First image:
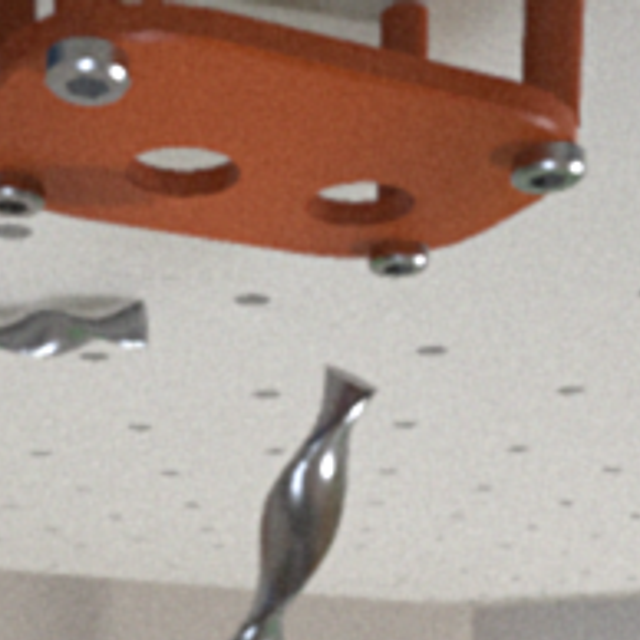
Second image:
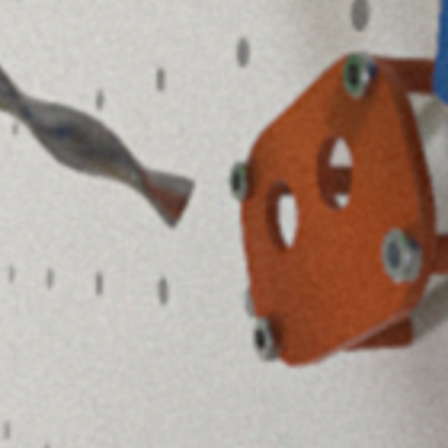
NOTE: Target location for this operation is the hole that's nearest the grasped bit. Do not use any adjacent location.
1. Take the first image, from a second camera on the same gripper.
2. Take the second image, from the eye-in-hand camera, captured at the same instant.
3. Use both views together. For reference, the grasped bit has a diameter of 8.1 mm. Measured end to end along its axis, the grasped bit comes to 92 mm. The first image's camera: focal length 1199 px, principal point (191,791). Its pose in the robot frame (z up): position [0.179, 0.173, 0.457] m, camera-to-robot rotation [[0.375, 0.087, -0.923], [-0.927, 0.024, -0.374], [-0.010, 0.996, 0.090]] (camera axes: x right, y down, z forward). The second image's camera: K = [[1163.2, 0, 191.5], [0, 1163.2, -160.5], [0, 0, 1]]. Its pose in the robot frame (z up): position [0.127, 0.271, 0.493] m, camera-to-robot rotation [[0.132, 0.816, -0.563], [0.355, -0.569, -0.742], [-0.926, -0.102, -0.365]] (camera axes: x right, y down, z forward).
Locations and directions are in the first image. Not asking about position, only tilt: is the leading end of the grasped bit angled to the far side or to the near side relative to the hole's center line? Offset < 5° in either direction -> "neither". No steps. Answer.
near side
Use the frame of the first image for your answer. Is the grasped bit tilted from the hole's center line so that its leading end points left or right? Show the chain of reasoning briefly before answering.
Leading end at (350,377)
20 mm back along its center line: (282,568)
If it were straight, that would be at (346,588)
The difference has a component of 66.1 px left
At about 9.96 px/mm, that's 66.1 / 9.96 = 6.6 mm
Its back end leans asin(6.6 / 20) = 19° that way, so its leading end points right
Answer: right
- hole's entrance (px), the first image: (360,205)
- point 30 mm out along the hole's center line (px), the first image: (353,532)
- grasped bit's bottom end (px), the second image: (183,204)
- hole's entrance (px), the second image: (280,214)
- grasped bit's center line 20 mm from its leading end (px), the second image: (68,134)
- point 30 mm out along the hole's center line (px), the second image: (88,218)
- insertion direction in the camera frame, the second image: [0.93, 0.10, 0.36]
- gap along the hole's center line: 15.2 mm
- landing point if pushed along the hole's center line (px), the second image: (277,203)
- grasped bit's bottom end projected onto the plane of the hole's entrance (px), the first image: (354,213)
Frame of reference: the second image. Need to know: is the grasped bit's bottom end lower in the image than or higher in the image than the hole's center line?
higher
